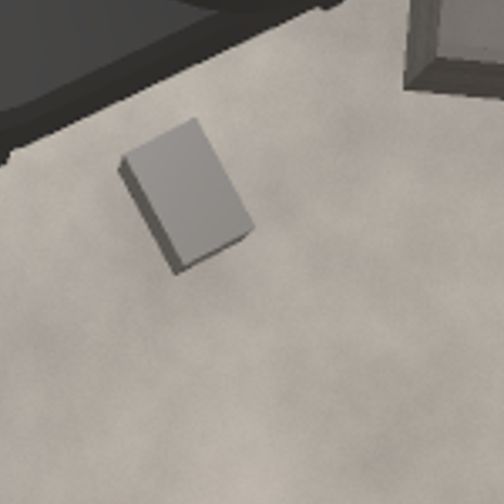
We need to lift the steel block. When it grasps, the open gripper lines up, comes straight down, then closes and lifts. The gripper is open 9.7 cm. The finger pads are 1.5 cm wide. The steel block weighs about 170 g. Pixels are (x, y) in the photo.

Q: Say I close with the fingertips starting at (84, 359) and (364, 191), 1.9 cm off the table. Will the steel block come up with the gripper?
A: No.
